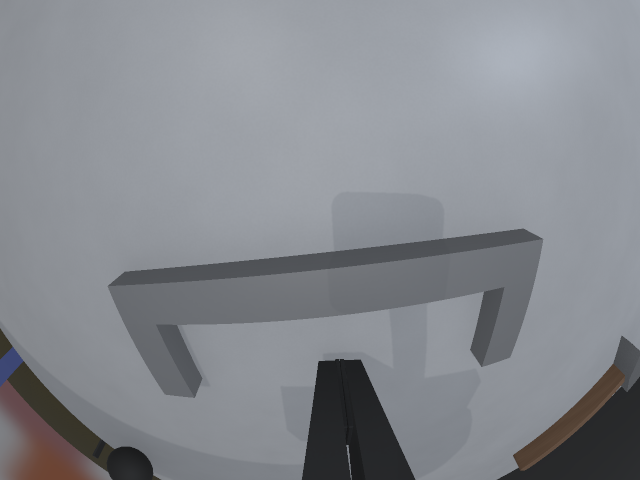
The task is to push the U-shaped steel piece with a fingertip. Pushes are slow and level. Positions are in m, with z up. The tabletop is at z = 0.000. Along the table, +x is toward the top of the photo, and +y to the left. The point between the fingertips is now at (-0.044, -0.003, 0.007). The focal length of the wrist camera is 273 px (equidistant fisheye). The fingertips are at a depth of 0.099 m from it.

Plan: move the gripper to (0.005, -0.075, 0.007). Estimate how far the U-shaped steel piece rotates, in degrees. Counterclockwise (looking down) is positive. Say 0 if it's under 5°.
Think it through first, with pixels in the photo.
The push goes from (338, 369) to (526, 250).
In the photo, it goes mostly right.
The center of mass is at (330, 309).
The push's line passes below the center of mass.
Pushing right, below the center of mass, turns it counterclockwise.
Answer: 9

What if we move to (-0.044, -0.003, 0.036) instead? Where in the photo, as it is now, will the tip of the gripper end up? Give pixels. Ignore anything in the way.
(345, 431)
